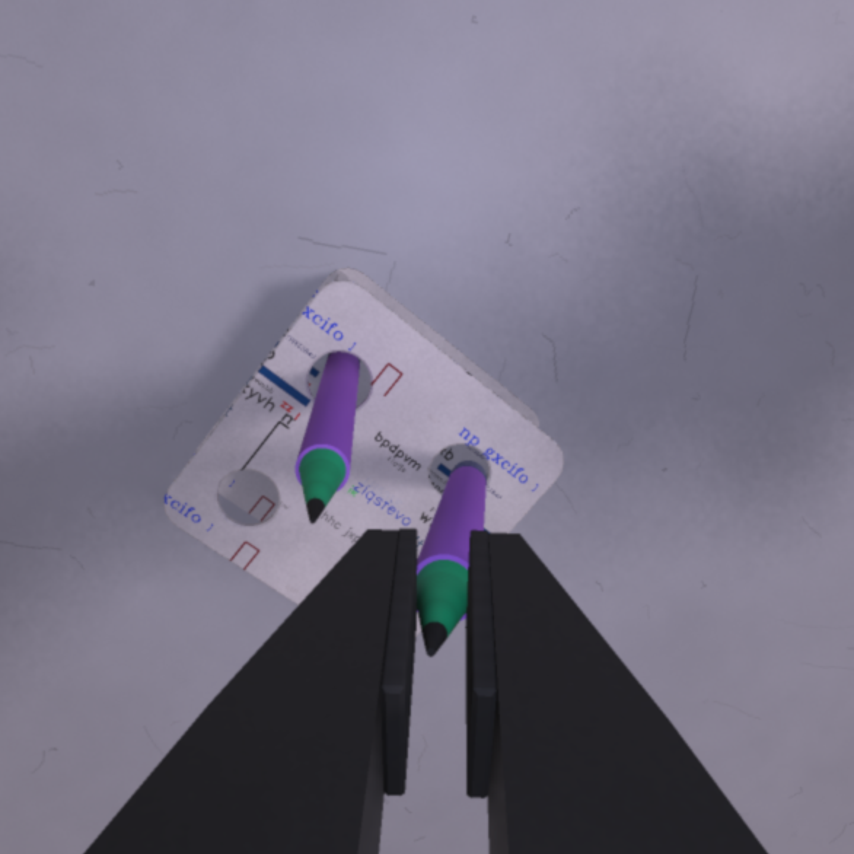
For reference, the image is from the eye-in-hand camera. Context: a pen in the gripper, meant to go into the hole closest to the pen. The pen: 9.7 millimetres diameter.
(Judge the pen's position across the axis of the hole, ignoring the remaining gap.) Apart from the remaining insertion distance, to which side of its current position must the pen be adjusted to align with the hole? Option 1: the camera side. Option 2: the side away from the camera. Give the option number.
2
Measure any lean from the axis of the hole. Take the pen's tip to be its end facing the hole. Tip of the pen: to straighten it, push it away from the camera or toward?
Toward
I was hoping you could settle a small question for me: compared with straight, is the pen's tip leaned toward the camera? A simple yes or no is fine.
No
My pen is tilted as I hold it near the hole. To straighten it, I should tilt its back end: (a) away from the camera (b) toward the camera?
a
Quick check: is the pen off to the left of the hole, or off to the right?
It's off to the right.
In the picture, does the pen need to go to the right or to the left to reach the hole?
It needs to go to the left.
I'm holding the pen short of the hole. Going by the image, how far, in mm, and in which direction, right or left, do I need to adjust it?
2 mm, left
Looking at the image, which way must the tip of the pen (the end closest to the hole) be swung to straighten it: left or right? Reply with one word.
left
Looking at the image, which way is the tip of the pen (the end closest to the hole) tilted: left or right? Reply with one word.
right
